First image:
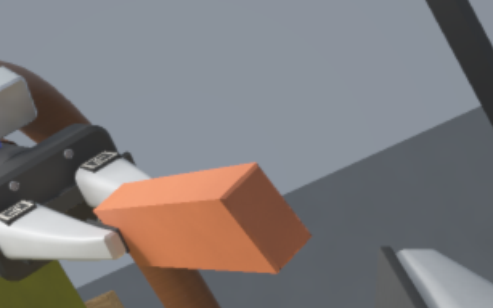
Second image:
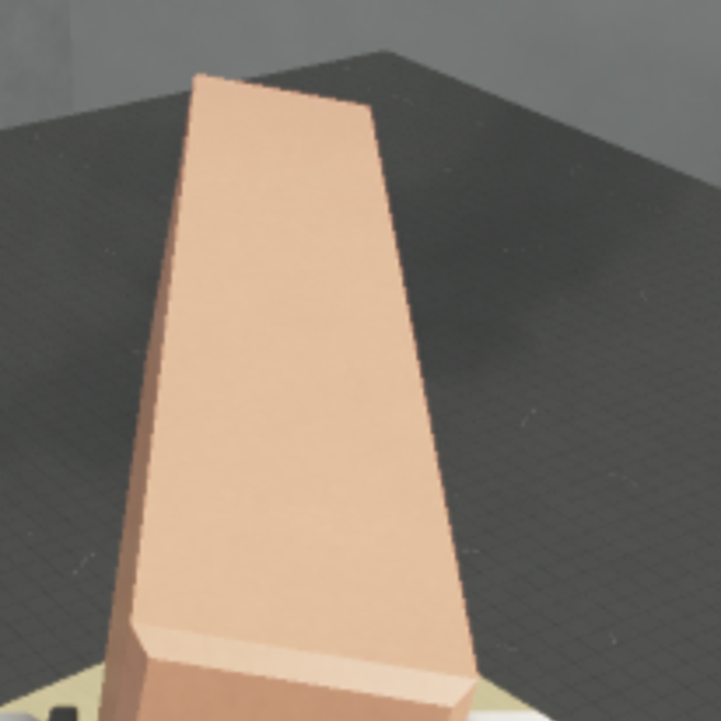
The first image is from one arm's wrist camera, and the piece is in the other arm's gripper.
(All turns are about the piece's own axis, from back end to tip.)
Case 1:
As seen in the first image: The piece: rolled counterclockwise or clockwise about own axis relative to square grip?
counterclockwise

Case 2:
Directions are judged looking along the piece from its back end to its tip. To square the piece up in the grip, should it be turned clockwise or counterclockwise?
counterclockwise

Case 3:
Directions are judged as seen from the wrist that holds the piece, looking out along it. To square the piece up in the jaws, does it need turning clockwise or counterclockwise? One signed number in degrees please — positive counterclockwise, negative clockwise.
11

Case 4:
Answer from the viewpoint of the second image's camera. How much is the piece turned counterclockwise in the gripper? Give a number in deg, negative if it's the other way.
-11
